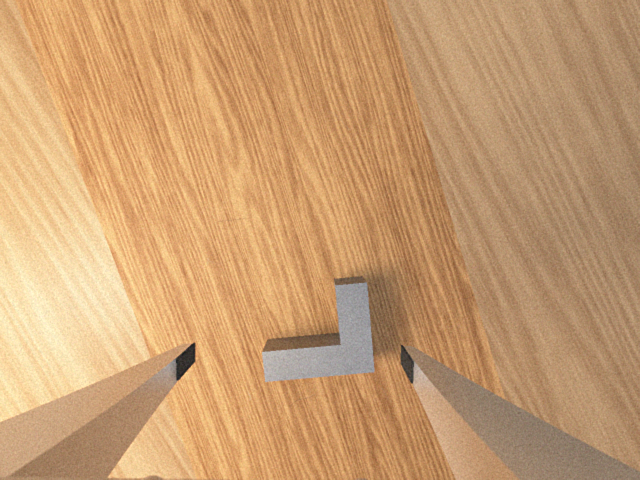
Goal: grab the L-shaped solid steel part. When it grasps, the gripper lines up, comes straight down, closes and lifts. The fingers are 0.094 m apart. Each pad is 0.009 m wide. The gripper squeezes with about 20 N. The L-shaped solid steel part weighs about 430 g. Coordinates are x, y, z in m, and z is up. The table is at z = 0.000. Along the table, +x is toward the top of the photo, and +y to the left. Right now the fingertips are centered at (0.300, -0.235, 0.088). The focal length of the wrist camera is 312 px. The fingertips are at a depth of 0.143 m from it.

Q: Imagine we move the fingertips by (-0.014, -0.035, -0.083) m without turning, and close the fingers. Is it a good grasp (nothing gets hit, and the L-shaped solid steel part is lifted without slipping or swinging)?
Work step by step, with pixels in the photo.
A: Open fingertips: (289, 321) and (418, 323)
Their height above the table: 0.005 m
Way in: clear.
The fingers overlap it by 0.017 m from their tips.
Width at the pads: 0.021 m
Once gripped, the pads press on it about 5° from head-on.
Weight: about 430 g
Center of mass: (330, 338), 0.020 m horizontally from the middle of where it's gripped
The pads can hold that.
Answer: Yes.

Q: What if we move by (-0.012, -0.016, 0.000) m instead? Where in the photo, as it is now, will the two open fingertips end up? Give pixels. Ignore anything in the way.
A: (231, 376) and (434, 379)

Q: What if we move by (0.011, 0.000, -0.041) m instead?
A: (223, 303) and (383, 304)
